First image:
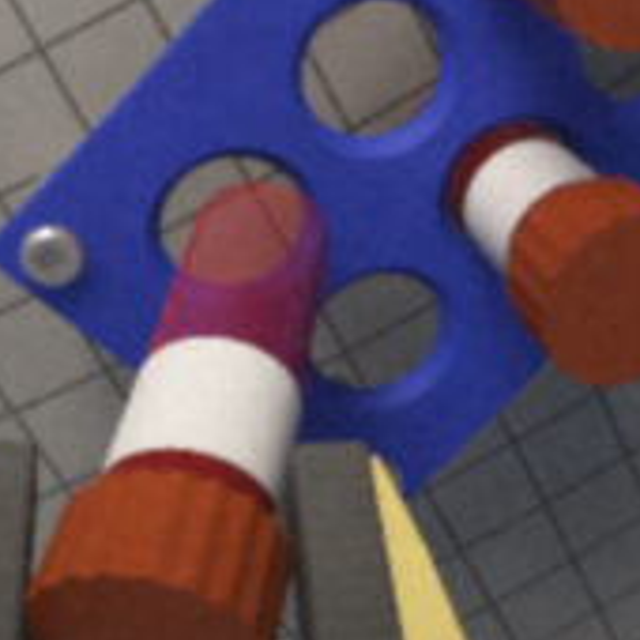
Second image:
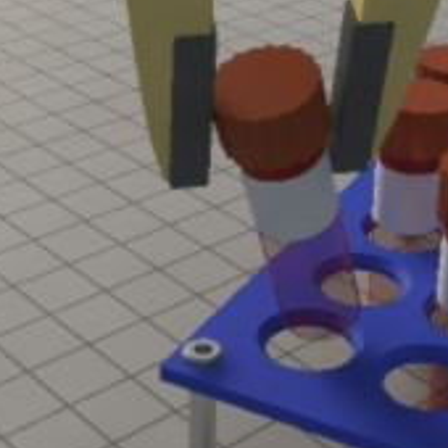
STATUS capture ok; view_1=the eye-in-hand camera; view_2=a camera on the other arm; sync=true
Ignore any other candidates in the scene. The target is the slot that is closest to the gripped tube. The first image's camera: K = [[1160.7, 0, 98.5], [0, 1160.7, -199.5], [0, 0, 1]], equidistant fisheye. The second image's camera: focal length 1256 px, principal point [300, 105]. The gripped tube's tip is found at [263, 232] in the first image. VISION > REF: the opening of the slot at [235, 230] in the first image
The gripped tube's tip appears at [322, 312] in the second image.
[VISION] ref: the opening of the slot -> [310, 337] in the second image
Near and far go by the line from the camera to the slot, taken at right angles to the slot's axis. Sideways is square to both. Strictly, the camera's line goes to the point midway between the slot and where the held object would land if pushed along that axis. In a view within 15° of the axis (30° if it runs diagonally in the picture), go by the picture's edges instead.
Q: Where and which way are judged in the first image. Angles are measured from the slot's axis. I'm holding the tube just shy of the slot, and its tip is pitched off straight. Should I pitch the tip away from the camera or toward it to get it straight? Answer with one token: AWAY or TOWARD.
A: AWAY

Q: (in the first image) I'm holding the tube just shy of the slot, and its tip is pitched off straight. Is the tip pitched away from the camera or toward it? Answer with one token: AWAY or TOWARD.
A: TOWARD
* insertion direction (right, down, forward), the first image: [-0.01, -0.01, 1.00]
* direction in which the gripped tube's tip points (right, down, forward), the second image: [0.18, 0.75, 0.64]
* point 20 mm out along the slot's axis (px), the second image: [314, 241]
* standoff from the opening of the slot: 4.2 mm

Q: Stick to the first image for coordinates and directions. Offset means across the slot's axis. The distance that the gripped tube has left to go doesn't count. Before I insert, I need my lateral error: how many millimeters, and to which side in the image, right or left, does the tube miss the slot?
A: 2.8 mm, right

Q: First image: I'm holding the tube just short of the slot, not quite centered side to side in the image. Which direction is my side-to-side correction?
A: Leftward.

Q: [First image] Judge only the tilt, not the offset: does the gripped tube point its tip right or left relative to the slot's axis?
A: right

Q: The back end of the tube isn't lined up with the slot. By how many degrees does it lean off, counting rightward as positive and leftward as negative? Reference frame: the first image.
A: -20°
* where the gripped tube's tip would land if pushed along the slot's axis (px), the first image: [257, 218]
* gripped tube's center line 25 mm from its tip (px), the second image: [297, 216]
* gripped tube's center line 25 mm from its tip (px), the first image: [221, 386]
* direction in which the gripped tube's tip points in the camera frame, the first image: [0.26, -0.23, 0.94]
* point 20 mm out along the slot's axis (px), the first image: [261, 307]
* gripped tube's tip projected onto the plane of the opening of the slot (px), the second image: [321, 332]

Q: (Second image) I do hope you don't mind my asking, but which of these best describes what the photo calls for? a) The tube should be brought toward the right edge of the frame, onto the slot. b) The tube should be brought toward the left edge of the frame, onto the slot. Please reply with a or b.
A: b

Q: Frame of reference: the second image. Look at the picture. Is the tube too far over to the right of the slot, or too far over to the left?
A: right
